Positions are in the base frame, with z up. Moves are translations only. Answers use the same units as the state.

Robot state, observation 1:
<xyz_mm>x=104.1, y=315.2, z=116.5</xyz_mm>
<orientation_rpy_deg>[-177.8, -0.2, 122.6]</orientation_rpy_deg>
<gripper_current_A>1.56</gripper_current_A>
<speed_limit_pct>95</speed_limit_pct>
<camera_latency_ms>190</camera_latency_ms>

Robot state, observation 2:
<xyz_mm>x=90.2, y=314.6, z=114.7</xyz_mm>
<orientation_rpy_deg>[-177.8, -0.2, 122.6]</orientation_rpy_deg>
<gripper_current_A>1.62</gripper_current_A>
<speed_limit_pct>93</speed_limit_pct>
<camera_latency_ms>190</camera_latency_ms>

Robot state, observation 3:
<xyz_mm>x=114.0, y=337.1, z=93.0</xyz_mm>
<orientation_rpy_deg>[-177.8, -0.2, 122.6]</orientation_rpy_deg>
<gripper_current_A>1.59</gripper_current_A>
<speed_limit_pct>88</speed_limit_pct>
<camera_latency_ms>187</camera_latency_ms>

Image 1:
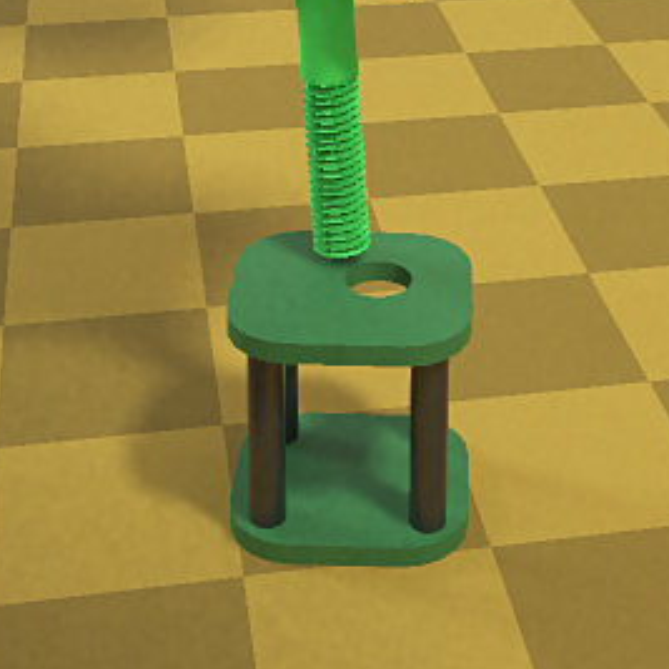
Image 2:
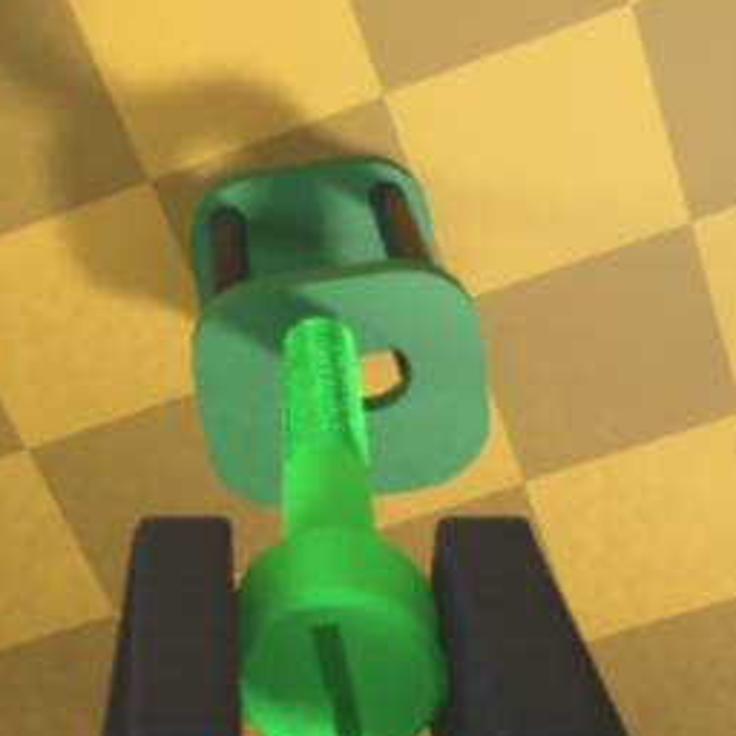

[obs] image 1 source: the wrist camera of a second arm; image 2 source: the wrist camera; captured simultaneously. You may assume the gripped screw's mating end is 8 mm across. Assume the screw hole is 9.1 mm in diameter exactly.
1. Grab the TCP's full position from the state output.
x=114.0, y=337.1, z=93.0
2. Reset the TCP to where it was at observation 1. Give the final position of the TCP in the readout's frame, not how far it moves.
x=104.1, y=315.2, z=116.5
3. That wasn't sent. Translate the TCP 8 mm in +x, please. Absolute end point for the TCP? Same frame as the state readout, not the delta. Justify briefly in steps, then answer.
Now at x=114.0, y=337.1, z=93.0
Move by x=8.0, y=0.0, z=0.0
x: 114.0 + 8.0 = 122.0
y: 337.1 + 0.0 = 337.1
z: 93.0 + 0.0 = 93.0
Final answer: x=122.0, y=337.1, z=93.0
